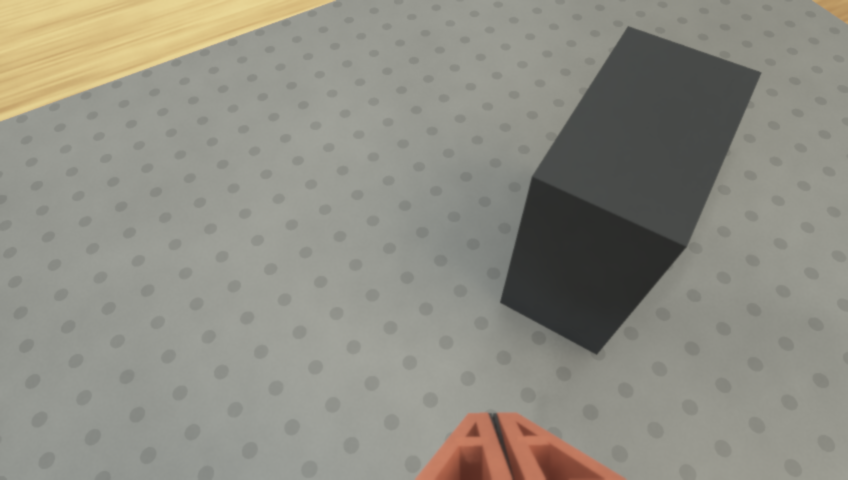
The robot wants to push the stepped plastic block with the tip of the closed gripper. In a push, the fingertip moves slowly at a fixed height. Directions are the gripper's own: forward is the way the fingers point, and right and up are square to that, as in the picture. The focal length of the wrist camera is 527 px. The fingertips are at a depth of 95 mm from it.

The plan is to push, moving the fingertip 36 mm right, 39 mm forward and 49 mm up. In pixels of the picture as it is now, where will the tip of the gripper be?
[626, 174]

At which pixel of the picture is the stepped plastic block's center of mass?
[619, 190]

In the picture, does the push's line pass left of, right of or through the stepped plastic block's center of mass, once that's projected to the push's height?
Through it

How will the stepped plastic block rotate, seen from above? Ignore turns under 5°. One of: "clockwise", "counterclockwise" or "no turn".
no turn

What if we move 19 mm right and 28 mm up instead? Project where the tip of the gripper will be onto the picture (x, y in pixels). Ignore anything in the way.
[603, 304]

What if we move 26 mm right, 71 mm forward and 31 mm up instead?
[552, 232]

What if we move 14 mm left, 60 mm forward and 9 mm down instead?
[421, 375]

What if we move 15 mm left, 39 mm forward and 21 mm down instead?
[416, 451]

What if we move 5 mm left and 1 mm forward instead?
[465, 456]

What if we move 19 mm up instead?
[492, 357]
